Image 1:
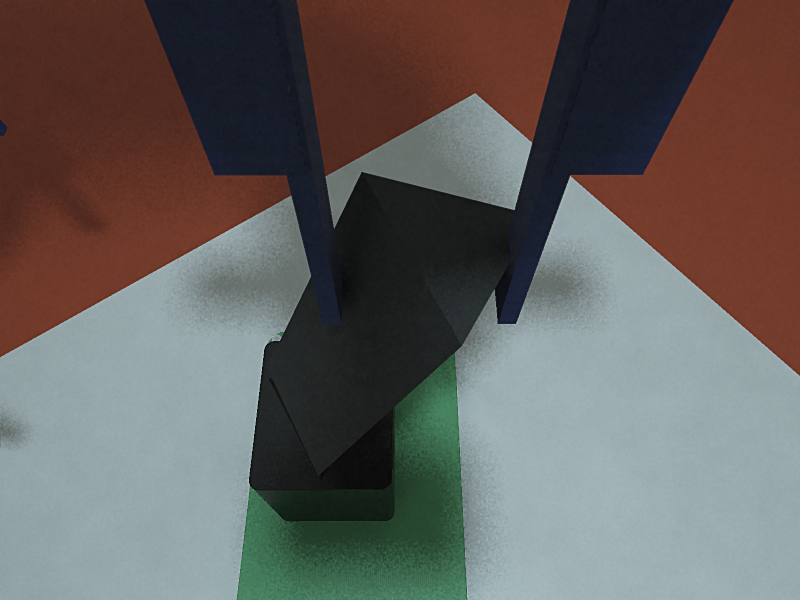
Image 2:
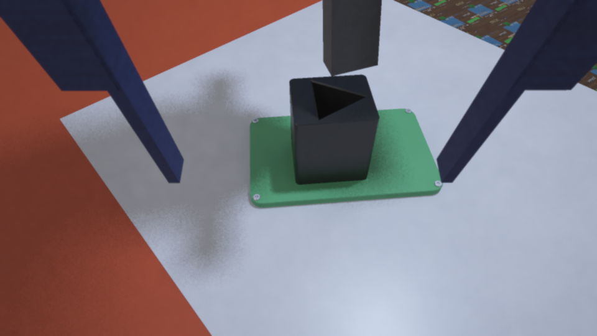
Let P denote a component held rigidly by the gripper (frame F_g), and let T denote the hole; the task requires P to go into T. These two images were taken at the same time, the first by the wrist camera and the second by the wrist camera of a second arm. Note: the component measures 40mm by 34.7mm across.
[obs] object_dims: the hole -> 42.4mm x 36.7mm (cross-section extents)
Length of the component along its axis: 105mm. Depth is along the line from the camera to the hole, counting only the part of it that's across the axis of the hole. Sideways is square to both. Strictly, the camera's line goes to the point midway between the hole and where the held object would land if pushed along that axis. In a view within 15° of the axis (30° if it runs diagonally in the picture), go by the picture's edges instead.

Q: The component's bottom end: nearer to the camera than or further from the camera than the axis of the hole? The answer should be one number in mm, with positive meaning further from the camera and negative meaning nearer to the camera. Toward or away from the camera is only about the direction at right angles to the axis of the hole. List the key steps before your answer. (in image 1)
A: Image 1: tip at [322, 407], hole at [324, 410]
Image 2: tip at [344, 67], hole at [332, 98]
Let g be the gap along the axis, d the offset away from image 1's camera, and s the offset to the right in image 1
s ≈ -0.4 mm
In image 1 it looks 1.4 mm out along the axis: 0.34 g + 0.94 d = 1.4
In image 2 it looks 20.6 mm out along the axis: 0.77 g - 0.33 d + 0.54 s = 20.6
Solving: g = 24.0 mm, d = -7.2 mm
=> -7.2
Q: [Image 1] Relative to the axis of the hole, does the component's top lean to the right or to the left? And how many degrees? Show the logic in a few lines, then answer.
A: Tip at [322, 407]
50 mm back along its center line: [368, 349]
If it were straight, that would be at [301, 344]
The difference has a component of 62.3 px to the right
At about 3.72 px/mm, that's 62.3 / 3.72 = 16.7 mm
Its top leans asin(16.7 / 50) = 20° that way, so its tip points to the left
=> Right, 20°
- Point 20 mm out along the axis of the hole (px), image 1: [318, 391]
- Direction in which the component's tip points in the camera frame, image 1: [-0.36, 0.46, 0.81]
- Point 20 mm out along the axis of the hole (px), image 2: [334, 74]
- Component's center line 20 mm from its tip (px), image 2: [344, 36]
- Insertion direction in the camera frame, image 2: [0.01, 0.64, 0.77]
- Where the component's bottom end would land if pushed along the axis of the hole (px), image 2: [341, 95]
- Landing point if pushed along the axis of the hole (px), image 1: [329, 428]
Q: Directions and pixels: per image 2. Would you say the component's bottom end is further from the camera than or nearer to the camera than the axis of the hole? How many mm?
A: Further, 3.5 mm
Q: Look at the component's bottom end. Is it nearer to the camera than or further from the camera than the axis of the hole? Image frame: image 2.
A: Further
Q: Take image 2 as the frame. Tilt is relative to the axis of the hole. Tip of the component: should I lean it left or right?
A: Left.
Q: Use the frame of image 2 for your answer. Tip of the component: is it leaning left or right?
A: Right.
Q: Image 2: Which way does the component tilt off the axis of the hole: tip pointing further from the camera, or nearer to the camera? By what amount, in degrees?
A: Nearer, 21°
